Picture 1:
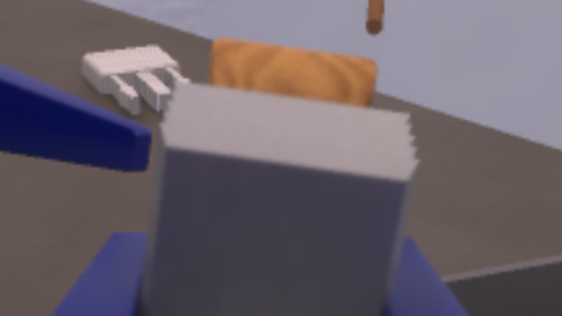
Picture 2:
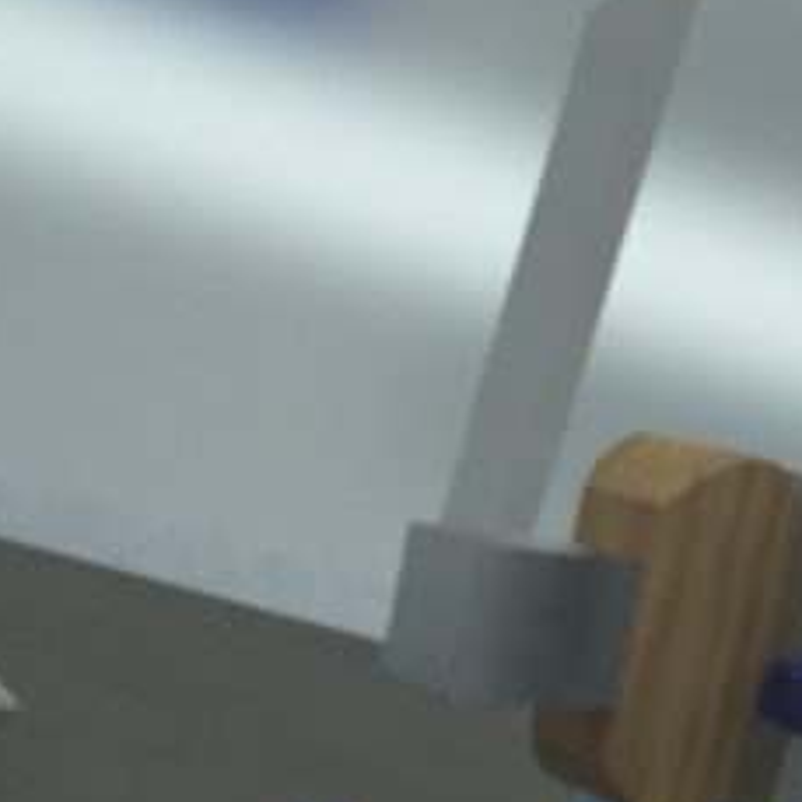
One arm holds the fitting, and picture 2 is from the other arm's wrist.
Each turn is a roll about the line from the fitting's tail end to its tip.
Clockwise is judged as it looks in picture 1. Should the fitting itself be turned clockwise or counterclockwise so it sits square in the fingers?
counterclockwise
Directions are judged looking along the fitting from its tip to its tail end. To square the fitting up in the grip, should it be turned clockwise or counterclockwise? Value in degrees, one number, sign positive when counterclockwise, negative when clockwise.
-7
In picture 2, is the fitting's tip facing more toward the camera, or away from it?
toward
